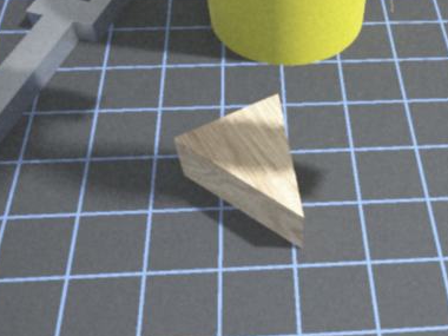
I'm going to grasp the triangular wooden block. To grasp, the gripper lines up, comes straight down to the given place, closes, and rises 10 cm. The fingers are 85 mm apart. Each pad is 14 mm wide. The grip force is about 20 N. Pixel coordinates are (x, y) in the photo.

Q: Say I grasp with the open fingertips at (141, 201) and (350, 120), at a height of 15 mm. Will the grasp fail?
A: No
